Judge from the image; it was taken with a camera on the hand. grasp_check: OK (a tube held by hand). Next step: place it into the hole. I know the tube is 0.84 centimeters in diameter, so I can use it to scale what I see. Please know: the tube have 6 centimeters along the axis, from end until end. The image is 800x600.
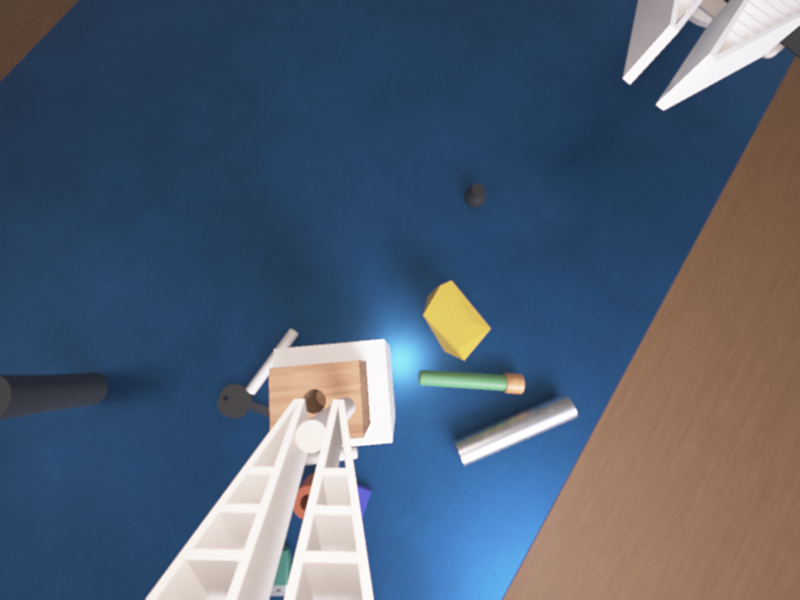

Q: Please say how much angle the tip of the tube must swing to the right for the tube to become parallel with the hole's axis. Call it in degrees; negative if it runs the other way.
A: 0

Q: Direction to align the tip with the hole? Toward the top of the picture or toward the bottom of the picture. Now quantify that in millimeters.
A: Up, 2 mm

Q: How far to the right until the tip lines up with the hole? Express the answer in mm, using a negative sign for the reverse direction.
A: -15

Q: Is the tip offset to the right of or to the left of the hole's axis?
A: Right
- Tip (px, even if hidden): x=345, y=406
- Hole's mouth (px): x=314, y=401
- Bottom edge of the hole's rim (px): x=313, y=413
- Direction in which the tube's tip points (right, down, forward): [0.00, 0.17, 0.99]
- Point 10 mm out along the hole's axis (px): x=308, y=404

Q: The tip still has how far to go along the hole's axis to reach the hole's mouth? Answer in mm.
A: Hard to tell when looking along the axis: probably 0 to 12 mm. A look from the side would help.
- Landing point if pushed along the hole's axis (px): x=347, y=405
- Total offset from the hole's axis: 15 mm
